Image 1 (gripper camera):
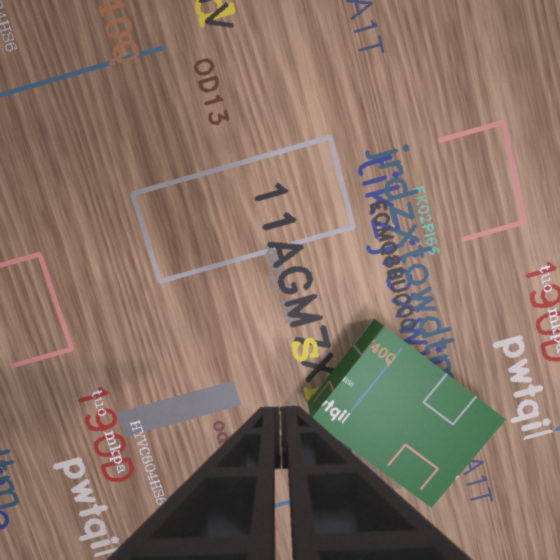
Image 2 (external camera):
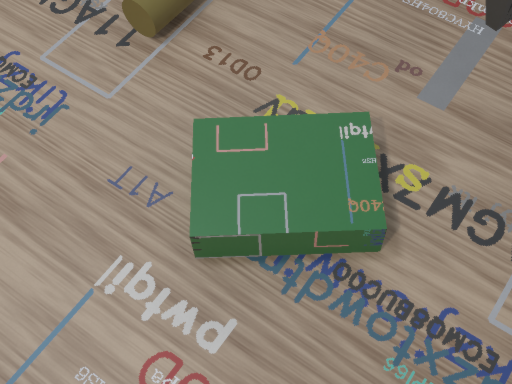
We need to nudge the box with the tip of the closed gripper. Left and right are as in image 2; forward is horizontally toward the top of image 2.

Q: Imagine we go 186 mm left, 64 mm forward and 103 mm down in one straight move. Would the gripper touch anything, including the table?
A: Yes.
